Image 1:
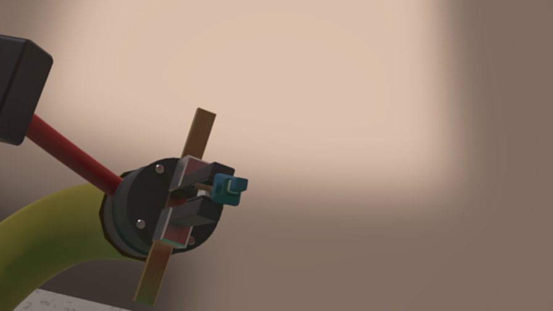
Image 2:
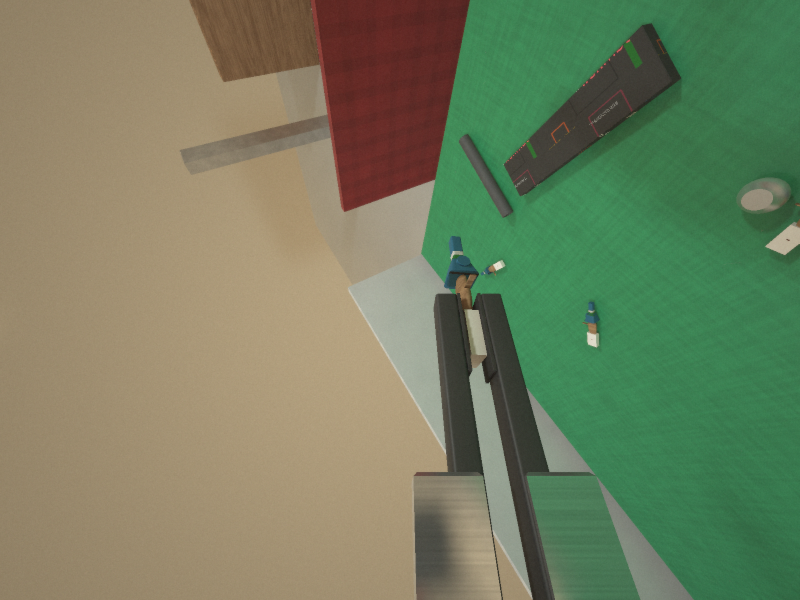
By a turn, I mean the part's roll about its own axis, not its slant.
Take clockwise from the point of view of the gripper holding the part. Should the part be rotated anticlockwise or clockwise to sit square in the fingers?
Anticlockwise
